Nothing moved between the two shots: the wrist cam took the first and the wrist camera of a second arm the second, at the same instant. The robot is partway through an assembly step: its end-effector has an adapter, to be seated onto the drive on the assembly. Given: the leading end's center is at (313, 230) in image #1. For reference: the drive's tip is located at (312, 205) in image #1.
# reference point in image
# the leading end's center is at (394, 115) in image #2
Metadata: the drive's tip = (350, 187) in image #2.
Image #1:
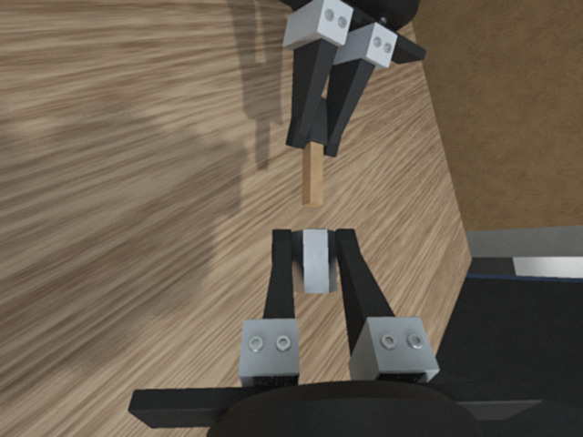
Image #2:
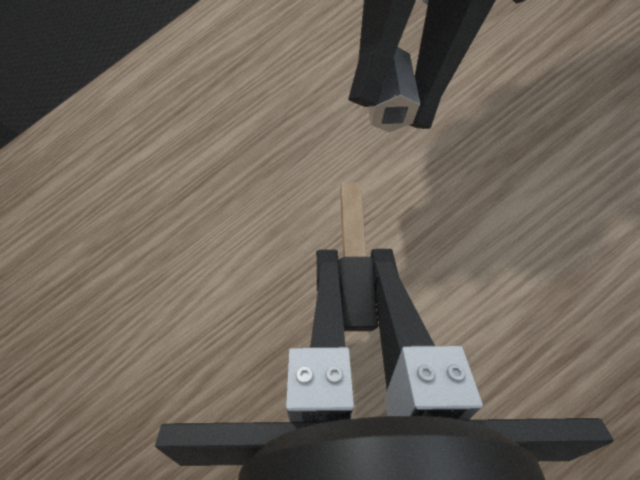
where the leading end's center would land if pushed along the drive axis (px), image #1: (313, 192)
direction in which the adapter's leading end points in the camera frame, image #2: [0.05, 0.94, -0.34]
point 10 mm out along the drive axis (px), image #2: (349, 169)
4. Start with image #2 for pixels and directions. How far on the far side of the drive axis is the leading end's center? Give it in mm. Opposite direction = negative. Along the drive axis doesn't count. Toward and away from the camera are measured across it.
-21.7
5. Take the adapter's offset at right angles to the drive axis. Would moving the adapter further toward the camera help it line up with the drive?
No
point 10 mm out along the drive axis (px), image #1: (312, 221)
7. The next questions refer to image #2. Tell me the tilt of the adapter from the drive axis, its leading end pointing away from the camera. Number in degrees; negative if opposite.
1
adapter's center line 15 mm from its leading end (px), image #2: (390, 88)
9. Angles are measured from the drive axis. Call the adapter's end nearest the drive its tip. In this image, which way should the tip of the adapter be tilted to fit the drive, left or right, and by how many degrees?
Left, 2 degrees
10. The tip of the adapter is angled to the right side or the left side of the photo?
It is angled to the right side.
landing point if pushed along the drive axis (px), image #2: (399, 153)
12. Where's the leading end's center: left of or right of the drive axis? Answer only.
right
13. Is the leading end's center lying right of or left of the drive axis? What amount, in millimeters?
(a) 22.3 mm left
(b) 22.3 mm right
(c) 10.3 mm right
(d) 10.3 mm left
b
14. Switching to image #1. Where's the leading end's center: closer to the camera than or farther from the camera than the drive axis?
closer
